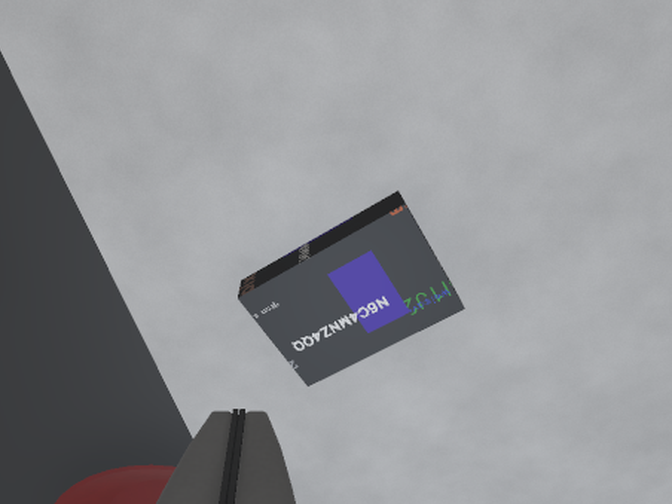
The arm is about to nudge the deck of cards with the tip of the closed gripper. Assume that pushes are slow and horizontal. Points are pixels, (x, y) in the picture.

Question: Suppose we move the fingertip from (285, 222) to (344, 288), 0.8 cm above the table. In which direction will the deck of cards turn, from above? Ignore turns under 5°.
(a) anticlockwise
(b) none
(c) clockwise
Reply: b
